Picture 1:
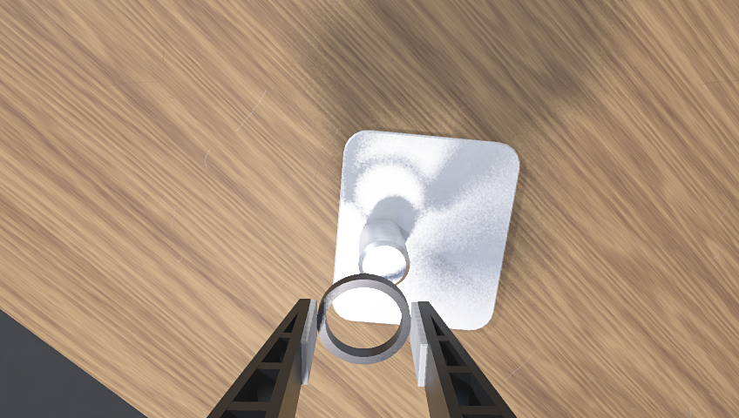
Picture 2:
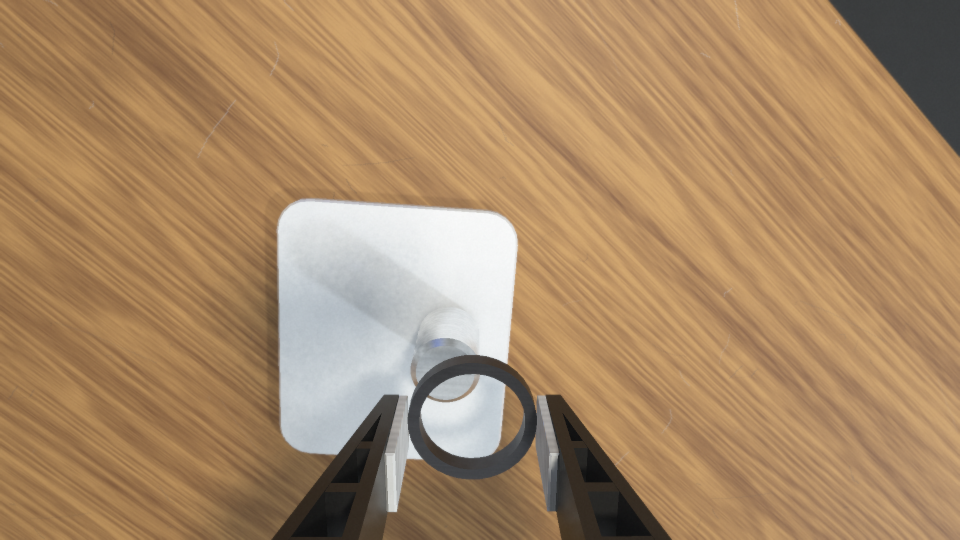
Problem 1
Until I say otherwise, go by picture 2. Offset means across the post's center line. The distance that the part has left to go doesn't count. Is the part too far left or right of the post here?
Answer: right

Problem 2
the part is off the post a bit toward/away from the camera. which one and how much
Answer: toward, 5.5 mm

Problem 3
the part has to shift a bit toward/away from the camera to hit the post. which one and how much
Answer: away, 5.5 mm

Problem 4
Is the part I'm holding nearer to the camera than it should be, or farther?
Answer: It's nearer than it should be.
